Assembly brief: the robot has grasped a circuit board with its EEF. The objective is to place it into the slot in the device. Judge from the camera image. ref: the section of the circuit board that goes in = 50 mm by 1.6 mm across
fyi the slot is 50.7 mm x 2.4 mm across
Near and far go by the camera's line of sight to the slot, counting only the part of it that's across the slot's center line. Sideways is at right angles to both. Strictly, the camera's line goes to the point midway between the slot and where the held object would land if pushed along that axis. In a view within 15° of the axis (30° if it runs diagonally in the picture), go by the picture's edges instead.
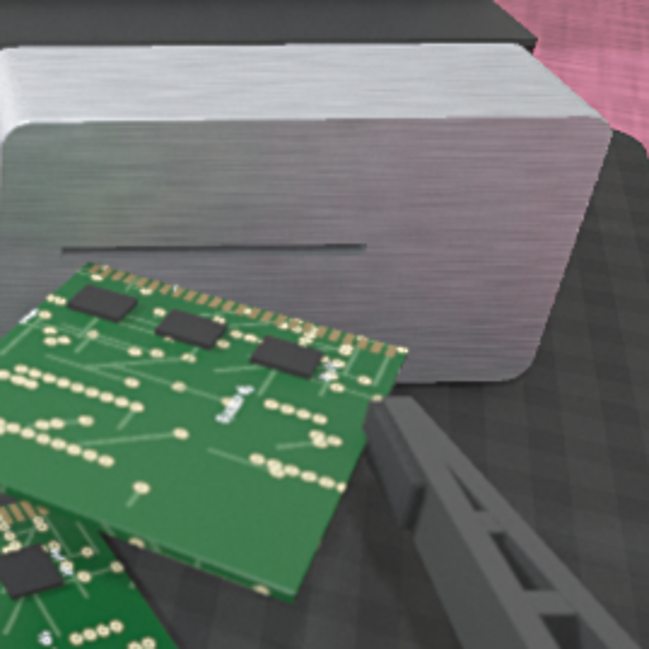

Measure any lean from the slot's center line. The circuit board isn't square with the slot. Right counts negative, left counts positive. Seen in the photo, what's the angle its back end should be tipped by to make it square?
-24°
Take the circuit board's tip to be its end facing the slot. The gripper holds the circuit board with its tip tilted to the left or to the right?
The tip is tilted to the right.
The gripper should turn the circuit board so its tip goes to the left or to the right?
So the tip goes to the left.
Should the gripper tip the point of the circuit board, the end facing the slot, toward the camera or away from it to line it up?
Toward the camera
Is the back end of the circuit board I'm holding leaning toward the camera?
Yes.
